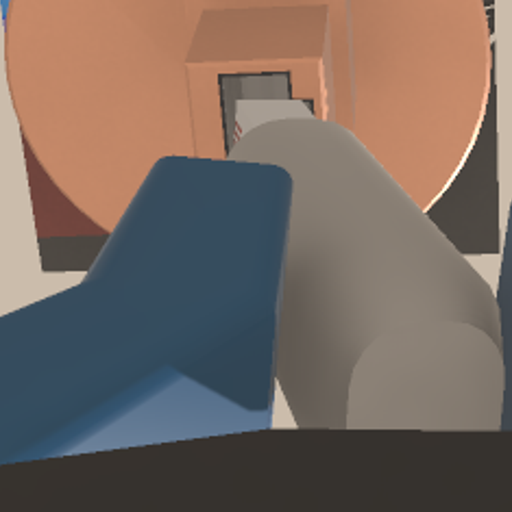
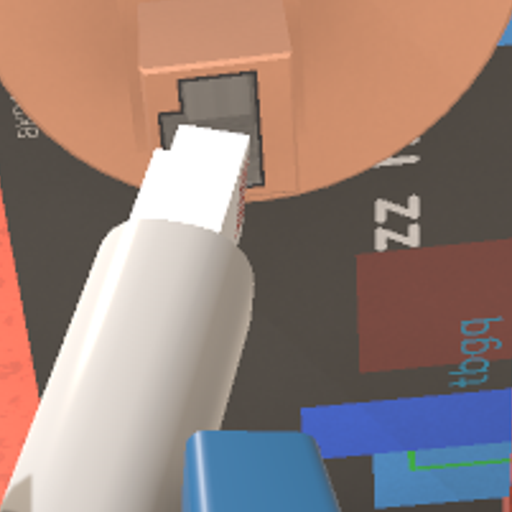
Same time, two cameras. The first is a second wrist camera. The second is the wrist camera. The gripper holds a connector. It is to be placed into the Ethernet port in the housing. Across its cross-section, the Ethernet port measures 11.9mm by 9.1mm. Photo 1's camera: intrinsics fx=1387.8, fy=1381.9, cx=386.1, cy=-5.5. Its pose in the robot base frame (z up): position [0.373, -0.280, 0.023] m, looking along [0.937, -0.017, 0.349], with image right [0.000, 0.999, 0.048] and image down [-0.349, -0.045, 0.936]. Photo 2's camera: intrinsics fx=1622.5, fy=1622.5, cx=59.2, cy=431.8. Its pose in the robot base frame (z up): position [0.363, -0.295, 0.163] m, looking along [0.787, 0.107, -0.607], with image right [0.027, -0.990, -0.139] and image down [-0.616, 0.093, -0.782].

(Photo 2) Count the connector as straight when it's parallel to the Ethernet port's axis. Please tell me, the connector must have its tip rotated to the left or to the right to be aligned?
To the left.
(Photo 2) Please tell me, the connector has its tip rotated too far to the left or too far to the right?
Too far to the right.
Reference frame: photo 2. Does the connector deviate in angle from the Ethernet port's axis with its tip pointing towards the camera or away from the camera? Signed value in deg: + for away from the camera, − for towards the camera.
-9
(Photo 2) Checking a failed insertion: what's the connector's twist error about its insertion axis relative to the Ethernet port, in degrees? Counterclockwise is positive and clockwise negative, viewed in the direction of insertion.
-9°
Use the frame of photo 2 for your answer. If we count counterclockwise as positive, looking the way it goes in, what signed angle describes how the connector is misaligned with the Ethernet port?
-9°
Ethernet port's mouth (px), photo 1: (258, 126)
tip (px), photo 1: (265, 154)
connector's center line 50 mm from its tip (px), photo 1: (396, 362)
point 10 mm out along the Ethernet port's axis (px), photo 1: (250, 170)
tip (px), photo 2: (212, 176)
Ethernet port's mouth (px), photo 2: (221, 133)
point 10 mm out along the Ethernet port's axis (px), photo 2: (227, 184)
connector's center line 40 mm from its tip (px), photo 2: (105, 497)
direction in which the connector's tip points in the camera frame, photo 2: [0.27, -0.73, 0.62]
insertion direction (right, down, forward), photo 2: [0.03, -0.62, 0.79]
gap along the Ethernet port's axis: 0.0075 m
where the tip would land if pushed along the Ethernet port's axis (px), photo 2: (208, 139)
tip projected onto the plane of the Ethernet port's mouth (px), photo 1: (270, 122)
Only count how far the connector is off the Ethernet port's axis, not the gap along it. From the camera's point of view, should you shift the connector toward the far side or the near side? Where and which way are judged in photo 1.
The far side
